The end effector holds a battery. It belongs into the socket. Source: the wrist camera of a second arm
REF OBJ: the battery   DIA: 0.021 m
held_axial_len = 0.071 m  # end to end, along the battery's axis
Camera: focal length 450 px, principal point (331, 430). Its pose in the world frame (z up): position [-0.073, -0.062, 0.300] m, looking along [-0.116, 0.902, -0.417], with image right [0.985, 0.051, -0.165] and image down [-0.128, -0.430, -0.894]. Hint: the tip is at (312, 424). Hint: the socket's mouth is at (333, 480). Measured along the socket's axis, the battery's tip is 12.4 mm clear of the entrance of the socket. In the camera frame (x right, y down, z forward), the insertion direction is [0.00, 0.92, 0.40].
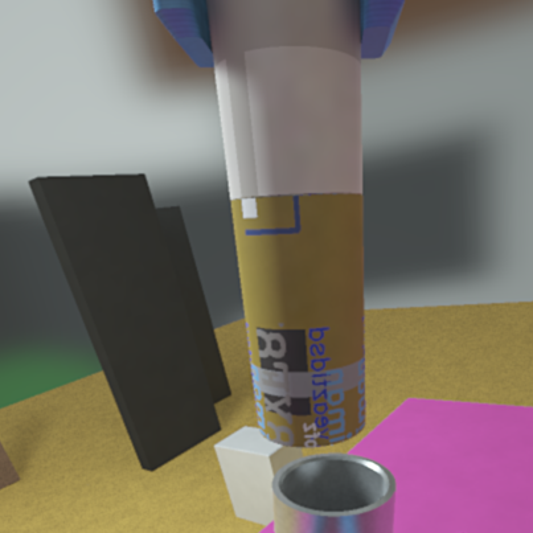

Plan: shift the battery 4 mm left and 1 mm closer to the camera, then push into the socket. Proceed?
Not yet. That move goes the wrong way. Tilt the battery's tail end 2° right, pivoting on its tip. Move the battery 4 mm right and 1 mm closer to the camera. Then guide it straight in.

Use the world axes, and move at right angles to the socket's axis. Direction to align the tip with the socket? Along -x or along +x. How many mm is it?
+x, 4 mm

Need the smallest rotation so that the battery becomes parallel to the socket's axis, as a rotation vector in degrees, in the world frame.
[-1, 2, 0]

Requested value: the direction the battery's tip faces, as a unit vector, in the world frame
[-0.12, -0.01, -0.99]

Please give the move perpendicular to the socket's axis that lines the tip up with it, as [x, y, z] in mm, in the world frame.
[4.2, -0.3, -0.7]
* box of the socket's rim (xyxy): [281, 457, 386, 509]
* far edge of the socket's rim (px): (332, 457)
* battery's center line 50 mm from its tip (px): (292, 123)
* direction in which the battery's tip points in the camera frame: [0.04, 0.91, 0.42]
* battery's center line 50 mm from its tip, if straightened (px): (305, 124)
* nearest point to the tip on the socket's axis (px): (333, 425)
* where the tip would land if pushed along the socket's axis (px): (313, 479)
